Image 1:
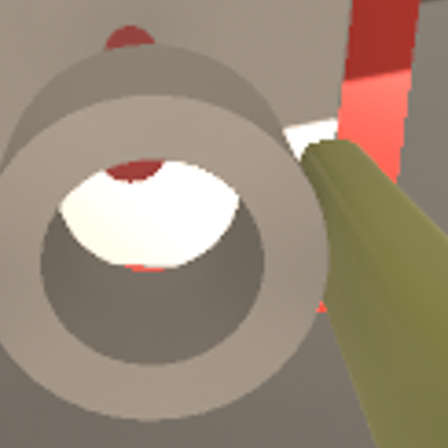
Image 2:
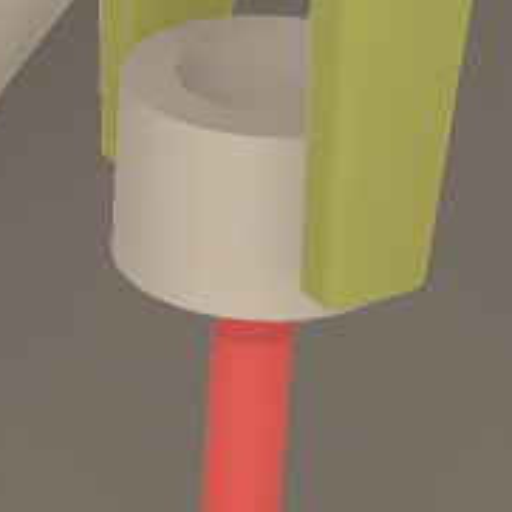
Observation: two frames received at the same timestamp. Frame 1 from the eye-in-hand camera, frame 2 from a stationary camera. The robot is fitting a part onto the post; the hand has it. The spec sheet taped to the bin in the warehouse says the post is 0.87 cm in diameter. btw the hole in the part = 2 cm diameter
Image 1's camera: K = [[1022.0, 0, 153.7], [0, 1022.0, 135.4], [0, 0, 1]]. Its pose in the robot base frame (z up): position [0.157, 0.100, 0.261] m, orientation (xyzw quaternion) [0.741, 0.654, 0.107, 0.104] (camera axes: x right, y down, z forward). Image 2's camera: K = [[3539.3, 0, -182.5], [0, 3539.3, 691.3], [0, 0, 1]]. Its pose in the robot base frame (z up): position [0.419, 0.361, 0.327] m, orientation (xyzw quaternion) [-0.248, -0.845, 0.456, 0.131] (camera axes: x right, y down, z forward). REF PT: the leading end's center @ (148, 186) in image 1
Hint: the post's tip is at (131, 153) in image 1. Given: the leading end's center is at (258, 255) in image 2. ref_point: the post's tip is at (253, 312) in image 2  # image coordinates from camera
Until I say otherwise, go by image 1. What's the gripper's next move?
It's lined up and straight, so guide it straight on.

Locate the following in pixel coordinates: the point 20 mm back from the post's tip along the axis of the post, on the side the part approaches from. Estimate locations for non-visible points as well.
(131, 217)

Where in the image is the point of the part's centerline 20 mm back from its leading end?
(152, 262)

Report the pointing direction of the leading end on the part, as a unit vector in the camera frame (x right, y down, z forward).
[-0.02, -0.29, 0.96]

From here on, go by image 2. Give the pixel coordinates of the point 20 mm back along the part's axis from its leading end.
(271, 81)

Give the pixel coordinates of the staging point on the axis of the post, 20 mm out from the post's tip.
(266, 143)

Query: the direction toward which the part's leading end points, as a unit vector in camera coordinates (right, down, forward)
[0.00, 0.83, 0.55]

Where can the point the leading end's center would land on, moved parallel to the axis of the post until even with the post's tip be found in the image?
(253, 321)

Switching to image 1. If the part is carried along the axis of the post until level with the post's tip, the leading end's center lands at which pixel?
(147, 162)
